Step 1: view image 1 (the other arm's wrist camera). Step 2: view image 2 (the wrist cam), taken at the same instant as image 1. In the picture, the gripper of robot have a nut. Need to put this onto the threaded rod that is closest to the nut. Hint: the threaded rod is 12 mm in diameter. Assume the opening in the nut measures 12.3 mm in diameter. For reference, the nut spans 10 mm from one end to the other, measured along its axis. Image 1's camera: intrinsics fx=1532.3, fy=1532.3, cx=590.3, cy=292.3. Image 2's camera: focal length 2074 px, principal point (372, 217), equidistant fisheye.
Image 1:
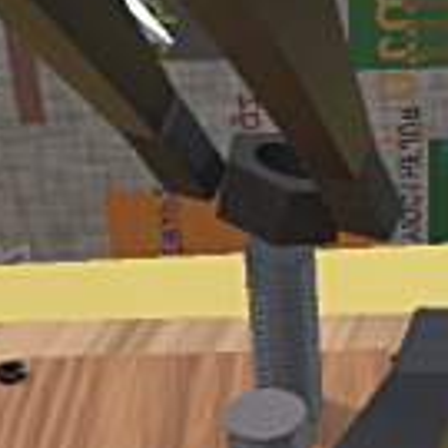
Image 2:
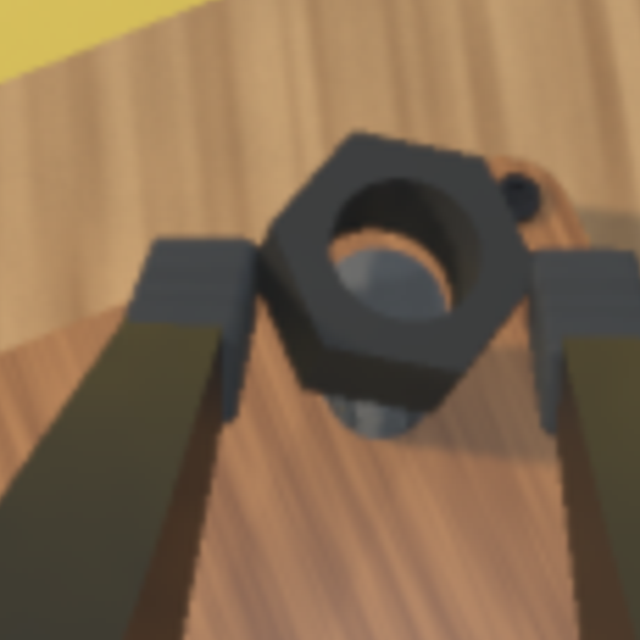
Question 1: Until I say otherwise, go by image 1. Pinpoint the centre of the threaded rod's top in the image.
(279, 243)
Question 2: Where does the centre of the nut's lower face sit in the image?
(277, 216)
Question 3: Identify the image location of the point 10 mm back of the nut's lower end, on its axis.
(291, 161)
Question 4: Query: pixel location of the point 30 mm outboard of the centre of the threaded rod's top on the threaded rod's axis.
(268, 78)
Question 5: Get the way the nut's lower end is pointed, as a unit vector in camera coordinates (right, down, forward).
[-0.31, 0.84, 0.43]
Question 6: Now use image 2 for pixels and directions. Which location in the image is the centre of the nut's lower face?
(379, 298)
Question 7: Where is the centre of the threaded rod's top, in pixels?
(379, 311)
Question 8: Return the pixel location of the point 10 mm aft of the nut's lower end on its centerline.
(406, 249)
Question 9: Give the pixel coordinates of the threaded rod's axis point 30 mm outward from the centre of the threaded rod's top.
(379, 224)
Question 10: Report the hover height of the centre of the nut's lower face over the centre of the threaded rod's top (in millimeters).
5.3 mm
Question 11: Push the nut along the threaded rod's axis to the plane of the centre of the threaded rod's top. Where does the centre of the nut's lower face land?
(379, 311)
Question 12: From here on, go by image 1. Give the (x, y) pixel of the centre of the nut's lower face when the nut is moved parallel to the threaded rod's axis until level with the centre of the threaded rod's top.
(279, 243)
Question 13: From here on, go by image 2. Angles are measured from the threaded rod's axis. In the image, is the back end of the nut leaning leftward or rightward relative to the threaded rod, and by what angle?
Rightward, 12°
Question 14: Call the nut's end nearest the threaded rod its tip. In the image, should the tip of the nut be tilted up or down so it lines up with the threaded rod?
up
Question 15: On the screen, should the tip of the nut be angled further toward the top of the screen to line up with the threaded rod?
Yes
